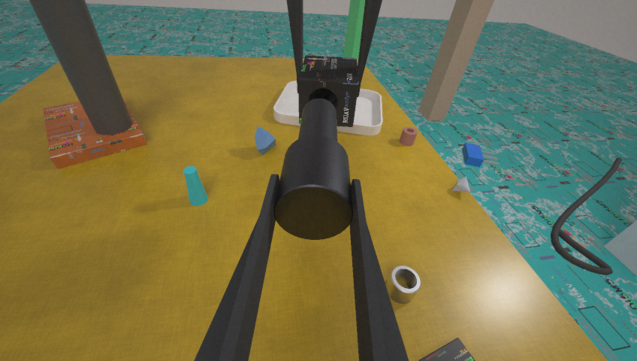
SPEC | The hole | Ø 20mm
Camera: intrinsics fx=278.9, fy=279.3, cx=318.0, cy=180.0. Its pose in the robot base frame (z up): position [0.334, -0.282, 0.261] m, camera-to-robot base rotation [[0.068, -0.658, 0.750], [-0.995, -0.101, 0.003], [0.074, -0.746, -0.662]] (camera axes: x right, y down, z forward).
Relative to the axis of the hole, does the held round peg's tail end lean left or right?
right
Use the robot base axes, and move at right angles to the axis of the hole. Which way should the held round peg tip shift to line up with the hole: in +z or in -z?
-z
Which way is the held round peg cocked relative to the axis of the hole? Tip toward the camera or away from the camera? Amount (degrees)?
1° away
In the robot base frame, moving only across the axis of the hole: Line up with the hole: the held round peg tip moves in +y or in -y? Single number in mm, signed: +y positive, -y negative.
-0.9
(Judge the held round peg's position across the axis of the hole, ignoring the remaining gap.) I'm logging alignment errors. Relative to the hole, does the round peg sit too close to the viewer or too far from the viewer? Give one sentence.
It sits too close to the viewer.
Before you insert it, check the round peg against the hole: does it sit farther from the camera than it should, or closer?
Closer
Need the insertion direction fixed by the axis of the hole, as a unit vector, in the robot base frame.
[1.00, 0.00, -0.01]
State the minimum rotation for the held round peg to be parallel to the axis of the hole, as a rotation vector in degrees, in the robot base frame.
[0, -1, -2]
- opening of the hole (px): [322, 103]
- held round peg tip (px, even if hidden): [319, 113]
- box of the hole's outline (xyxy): [308, 88, 337, 116]
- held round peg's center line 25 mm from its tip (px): [318, 135]
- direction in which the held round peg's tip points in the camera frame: [0.03, -0.64, 0.77]
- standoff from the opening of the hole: 27.0 mm
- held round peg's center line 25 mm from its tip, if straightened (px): [316, 135]
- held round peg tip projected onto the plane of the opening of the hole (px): [322, 93]
